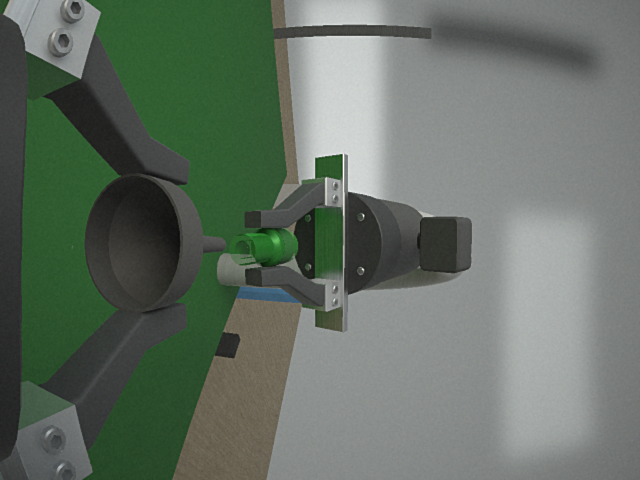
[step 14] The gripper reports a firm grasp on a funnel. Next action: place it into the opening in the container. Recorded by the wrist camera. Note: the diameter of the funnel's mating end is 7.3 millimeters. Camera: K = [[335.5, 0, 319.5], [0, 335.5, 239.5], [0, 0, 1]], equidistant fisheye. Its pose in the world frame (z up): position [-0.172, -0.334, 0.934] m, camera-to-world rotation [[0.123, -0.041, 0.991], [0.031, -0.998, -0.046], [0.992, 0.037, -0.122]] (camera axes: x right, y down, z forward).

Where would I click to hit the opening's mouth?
(242, 249)
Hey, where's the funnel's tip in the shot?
(219, 244)
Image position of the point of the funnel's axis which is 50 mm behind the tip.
(141, 243)
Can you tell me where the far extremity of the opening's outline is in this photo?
(234, 250)
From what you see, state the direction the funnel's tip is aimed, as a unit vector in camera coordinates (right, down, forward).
[0.18, 0.02, 0.98]
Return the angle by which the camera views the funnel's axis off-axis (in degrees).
27 degrees
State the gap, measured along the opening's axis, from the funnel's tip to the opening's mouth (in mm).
19 mm
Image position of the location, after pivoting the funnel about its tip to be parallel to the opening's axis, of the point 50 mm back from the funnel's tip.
(121, 251)
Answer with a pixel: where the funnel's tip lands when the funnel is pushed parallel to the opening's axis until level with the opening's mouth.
(244, 242)
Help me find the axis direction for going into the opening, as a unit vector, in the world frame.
[0.97, 0.00, 0.23]
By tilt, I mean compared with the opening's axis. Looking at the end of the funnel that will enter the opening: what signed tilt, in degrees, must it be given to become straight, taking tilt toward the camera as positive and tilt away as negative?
11°
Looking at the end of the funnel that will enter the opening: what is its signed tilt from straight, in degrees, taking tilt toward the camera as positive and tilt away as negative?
-11°
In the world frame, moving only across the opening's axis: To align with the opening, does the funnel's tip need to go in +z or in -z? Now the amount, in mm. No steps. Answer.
-z, 1 mm
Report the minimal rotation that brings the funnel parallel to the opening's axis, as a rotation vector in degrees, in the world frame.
[-1, -10, 3]
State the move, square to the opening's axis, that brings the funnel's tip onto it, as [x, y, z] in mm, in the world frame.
[0.3, -3.3, -1.4]
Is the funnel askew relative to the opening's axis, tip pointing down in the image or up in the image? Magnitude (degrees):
Down, 2 degrees
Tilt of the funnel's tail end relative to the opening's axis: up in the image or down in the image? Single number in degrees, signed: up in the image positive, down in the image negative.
2
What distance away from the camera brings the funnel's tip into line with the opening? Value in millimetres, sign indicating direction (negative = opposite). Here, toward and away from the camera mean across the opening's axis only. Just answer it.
2
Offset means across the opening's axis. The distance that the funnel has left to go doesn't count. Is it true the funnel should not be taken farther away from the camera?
No
